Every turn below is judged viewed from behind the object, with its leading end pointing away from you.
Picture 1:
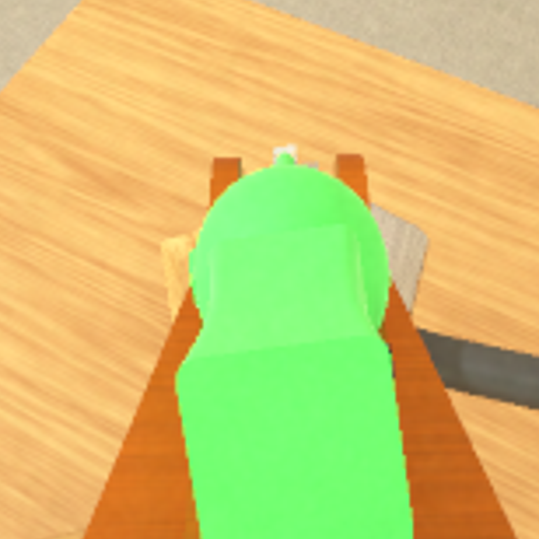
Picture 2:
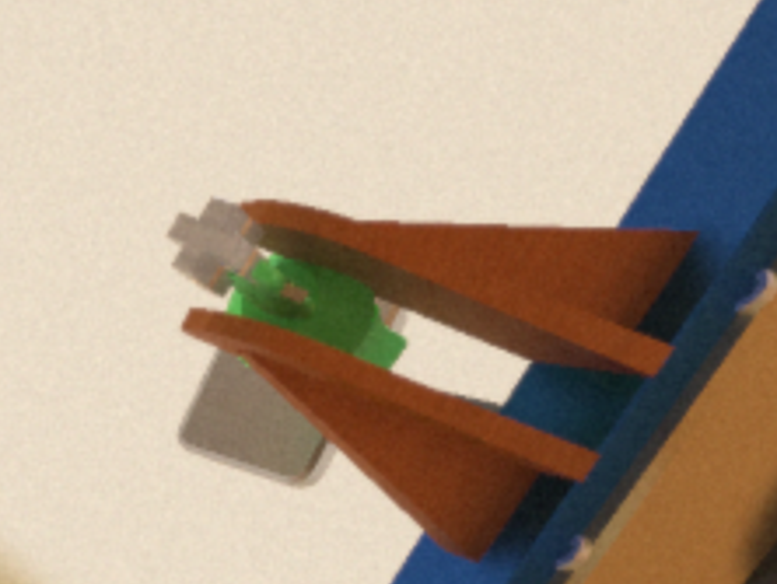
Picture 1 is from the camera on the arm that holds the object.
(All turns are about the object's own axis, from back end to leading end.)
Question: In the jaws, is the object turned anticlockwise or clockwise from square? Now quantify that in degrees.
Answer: anticlockwise, 7°
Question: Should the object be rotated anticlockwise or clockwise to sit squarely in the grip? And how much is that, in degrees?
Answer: clockwise, 7°
